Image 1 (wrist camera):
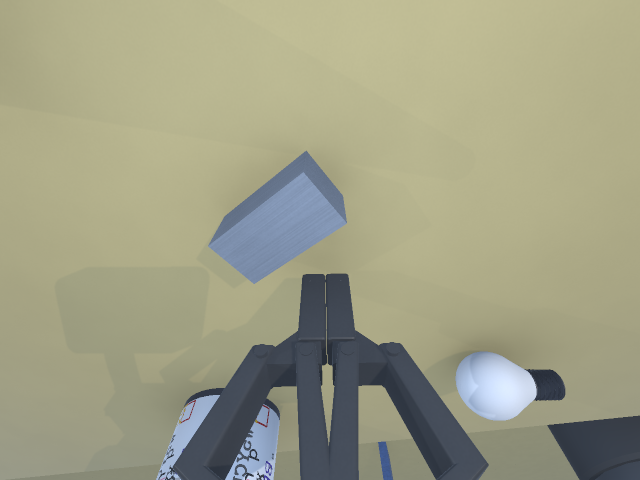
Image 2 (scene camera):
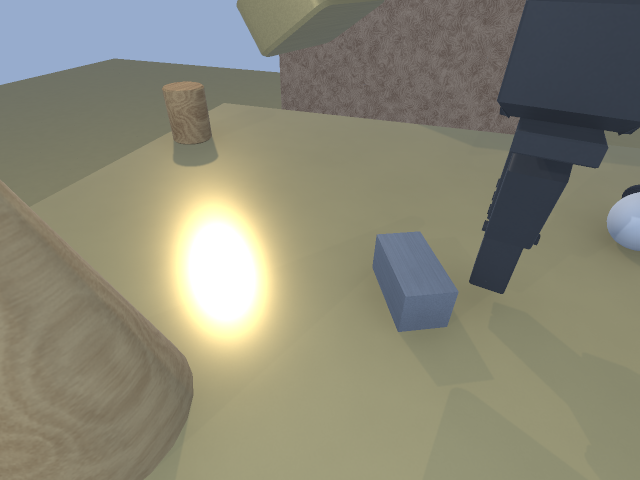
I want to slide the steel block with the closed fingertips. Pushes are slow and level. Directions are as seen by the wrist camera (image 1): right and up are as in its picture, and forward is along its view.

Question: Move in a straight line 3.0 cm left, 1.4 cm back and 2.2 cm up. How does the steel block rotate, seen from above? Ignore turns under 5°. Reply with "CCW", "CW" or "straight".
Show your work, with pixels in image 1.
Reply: The push goes from (325, 286) to (255, 240).
In image 1, it goes mostly left.
The center of mass is at (279, 219).
The push's line passes below the center of mass.
Pushing left, below the center of mass, turns it clockwise.
Answer: CW
